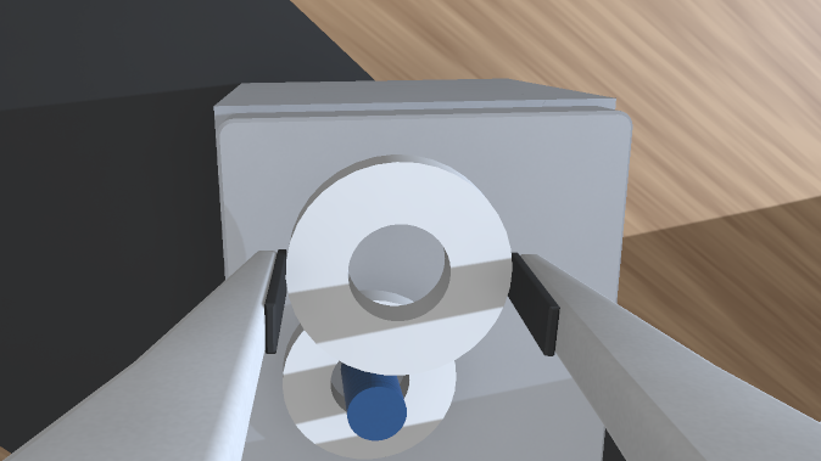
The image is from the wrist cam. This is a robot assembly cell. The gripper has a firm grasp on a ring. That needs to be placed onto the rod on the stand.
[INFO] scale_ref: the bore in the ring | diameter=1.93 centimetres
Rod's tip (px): [377, 414]
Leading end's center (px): [396, 260]
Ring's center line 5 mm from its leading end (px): [398, 268]
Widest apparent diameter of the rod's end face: 60 px
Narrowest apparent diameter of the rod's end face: 53 px
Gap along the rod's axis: 8.3 mm
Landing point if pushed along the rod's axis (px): [390, 248]
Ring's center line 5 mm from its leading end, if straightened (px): [399, 268]
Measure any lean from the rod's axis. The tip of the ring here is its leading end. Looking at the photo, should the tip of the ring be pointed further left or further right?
It should be pointed further left.
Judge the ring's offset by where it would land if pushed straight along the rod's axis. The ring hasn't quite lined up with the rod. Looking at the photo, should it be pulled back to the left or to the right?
It should be pulled back to the left.
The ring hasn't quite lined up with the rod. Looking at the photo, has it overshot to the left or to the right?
It has overshot to the right.
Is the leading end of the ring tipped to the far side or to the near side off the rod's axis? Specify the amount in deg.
1° to the near side
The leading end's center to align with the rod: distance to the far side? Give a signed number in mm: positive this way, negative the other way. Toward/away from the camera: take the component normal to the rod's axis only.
36.0
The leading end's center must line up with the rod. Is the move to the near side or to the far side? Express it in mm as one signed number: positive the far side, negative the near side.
36.0
